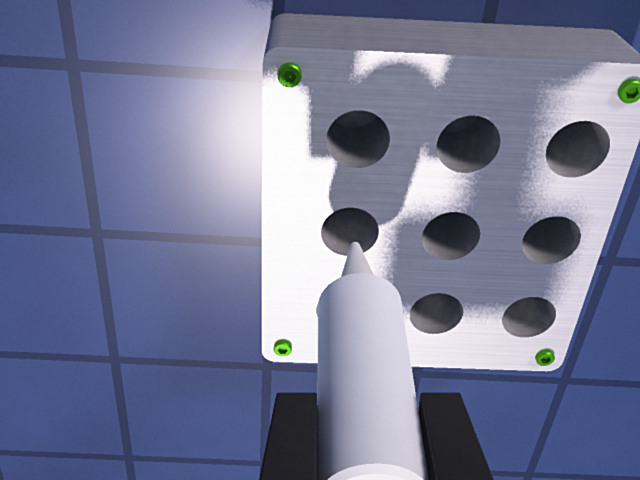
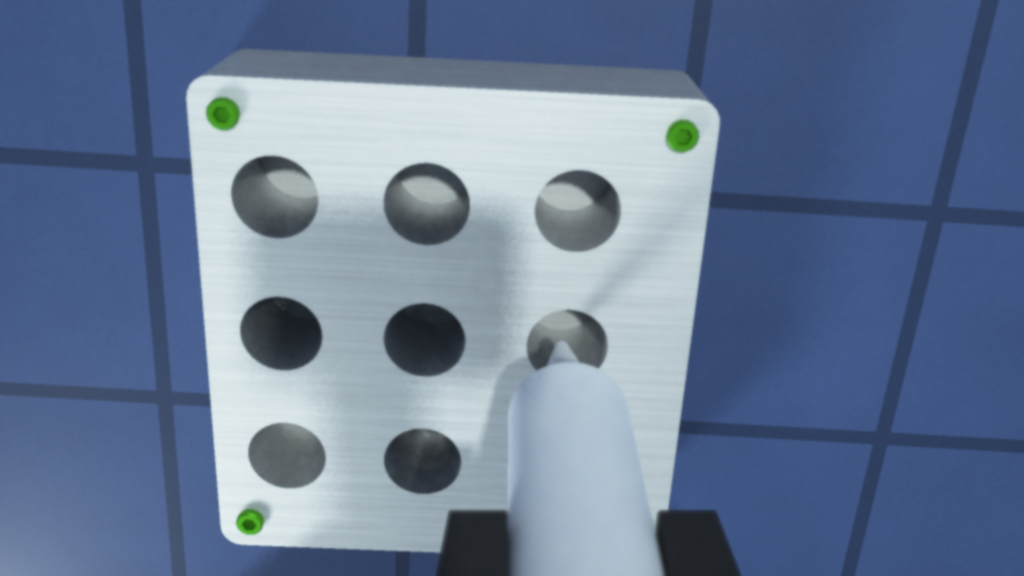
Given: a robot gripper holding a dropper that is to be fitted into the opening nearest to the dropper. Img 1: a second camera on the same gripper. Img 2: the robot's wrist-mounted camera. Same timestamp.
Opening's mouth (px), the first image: [349, 232]
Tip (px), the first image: [355, 245]
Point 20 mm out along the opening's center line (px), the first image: [353, 285]
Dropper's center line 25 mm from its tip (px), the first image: [360, 316]
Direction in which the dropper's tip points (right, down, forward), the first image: [0.00, -0.56, 0.83]
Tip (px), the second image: [561, 347]
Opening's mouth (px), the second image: [567, 346]
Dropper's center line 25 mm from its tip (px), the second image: [569, 427]
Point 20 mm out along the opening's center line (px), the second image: [574, 407]
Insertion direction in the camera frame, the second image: [0.00, -0.40, 0.92]
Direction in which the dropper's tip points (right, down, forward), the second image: [0.00, -0.40, 0.92]
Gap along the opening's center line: 3.2 mm
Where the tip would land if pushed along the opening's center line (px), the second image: [560, 338]
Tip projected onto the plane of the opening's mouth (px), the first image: [354, 237]
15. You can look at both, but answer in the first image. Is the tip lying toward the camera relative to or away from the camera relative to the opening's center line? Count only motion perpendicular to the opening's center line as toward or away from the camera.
Away
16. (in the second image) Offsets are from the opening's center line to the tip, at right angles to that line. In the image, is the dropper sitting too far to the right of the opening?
No
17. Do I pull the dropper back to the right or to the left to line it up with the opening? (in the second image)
right
